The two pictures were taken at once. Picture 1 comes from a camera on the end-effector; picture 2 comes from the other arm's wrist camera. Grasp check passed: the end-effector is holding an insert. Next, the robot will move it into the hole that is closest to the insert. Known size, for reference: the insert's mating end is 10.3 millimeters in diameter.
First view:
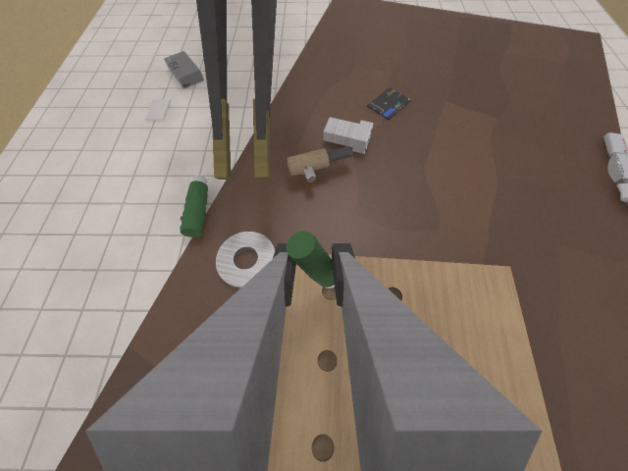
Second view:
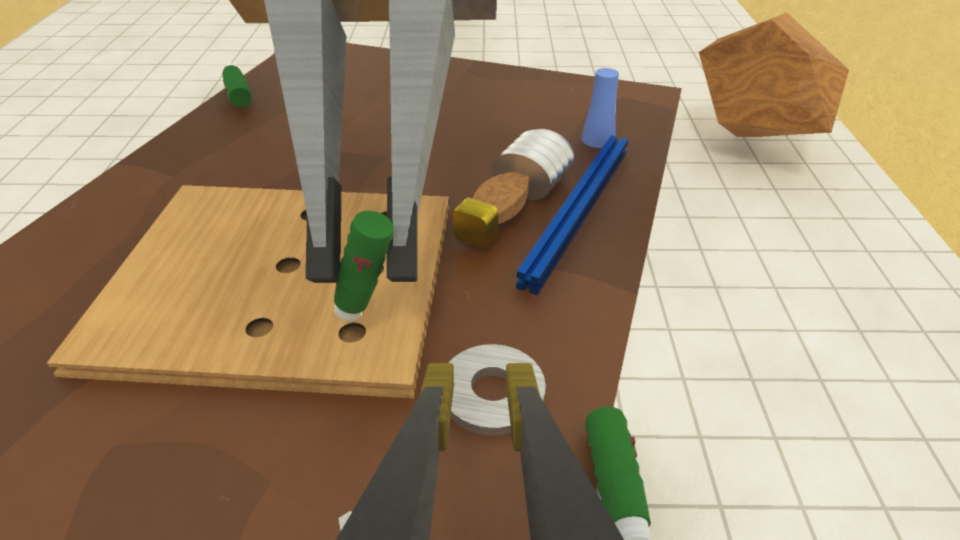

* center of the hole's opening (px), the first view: (330, 291)
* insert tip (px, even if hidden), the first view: (330, 279)
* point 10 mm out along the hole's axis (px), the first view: (331, 286)
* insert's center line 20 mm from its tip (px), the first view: (318, 265)
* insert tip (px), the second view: (347, 310)
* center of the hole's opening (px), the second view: (352, 332)
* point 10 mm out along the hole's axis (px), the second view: (348, 313)
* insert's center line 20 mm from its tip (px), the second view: (358, 274)
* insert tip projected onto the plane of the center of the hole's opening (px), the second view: (352, 337)
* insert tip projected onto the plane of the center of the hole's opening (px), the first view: (329, 287)
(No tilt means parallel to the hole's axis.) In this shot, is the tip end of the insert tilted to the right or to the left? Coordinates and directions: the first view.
It's tilted to the right.
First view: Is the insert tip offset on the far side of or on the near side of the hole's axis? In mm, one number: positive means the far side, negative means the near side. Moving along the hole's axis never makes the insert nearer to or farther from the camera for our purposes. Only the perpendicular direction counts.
2.5
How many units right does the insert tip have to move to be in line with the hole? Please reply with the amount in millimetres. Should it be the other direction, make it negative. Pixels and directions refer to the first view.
1.1
